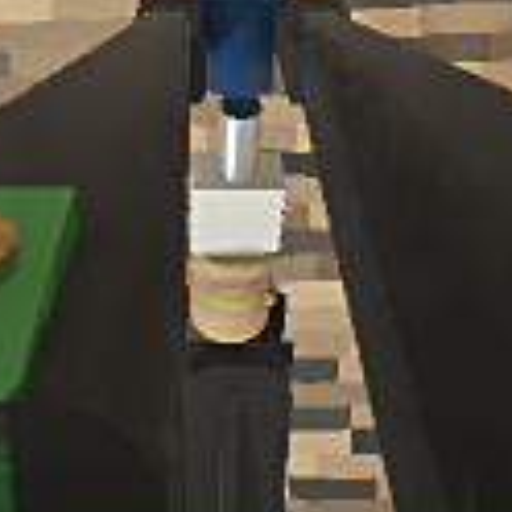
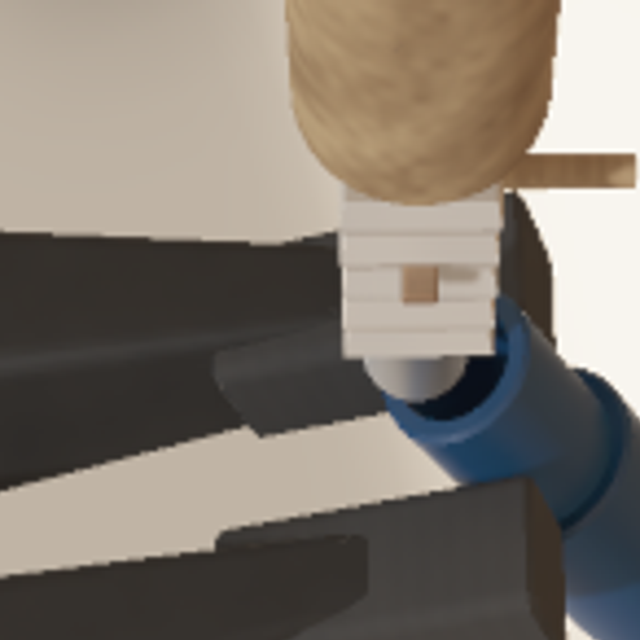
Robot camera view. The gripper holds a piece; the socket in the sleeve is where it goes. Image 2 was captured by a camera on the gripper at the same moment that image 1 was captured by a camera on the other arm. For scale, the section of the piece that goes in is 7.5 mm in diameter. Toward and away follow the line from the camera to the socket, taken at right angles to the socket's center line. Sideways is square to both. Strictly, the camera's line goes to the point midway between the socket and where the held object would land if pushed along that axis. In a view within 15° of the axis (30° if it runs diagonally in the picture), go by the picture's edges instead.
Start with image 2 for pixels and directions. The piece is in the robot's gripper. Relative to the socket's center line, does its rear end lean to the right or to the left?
Right
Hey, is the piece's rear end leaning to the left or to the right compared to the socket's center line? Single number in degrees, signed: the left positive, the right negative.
-21
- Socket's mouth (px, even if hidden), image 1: x=239, y=90
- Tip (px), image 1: x=241, y=105
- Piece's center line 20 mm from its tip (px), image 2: x=418, y=192
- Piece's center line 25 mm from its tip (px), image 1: x=234, y=211
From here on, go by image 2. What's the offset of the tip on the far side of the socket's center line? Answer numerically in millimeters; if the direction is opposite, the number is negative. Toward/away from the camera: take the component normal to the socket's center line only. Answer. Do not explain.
1.3
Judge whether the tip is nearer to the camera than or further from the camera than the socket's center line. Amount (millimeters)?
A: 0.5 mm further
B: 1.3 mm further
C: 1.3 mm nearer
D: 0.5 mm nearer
B
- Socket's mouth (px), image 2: x=453, y=362
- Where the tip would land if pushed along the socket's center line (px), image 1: x=241, y=92
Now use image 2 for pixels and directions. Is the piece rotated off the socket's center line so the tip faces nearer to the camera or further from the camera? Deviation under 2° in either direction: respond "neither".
Further
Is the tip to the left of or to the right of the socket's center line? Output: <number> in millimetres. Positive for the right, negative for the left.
-1.5
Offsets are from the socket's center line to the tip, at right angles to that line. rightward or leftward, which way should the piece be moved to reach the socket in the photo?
rightward
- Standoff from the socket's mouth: 2.2 mm
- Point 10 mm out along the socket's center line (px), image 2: x=390, y=295
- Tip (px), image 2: x=415, y=354
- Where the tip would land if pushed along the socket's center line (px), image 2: x=429, y=368
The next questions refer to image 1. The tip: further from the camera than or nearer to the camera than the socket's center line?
Nearer
